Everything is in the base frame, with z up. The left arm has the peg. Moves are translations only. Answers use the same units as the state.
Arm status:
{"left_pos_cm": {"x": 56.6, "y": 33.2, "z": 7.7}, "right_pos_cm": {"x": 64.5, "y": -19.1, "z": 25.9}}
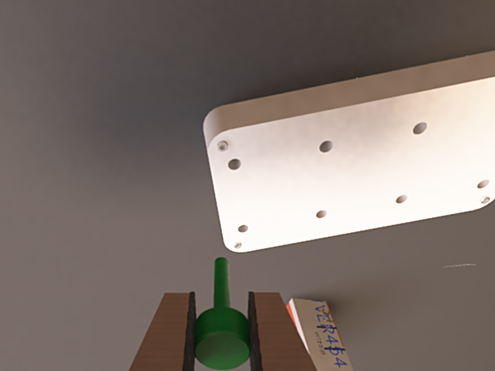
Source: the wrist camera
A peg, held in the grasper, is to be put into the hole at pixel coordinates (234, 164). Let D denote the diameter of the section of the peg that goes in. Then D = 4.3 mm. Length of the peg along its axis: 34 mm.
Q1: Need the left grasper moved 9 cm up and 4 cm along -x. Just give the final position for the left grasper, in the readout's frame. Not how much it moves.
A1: {"x": 52.6, "y": 33.2, "z": 16.7}
